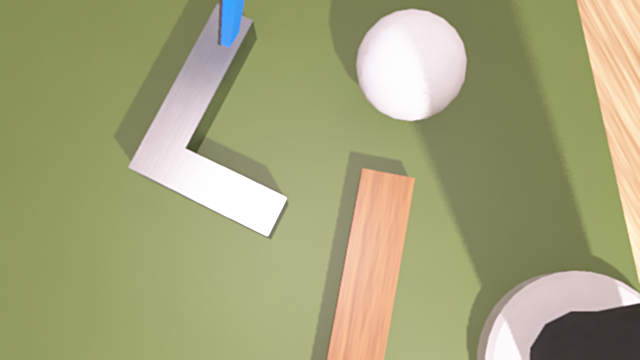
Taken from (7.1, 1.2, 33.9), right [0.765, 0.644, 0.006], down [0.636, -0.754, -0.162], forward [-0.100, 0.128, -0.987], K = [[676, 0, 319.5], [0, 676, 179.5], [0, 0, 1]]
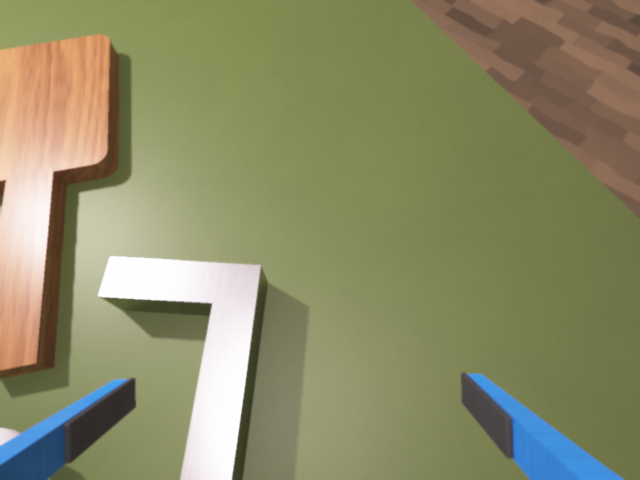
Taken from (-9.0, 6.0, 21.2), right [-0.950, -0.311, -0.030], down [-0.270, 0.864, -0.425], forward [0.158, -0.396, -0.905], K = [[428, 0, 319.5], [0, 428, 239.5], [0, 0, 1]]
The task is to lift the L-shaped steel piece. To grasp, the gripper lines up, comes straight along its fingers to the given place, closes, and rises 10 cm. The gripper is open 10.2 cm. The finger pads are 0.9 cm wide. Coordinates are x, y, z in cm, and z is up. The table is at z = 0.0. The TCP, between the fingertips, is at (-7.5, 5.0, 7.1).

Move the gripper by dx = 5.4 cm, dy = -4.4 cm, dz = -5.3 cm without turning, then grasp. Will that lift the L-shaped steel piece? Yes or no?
No
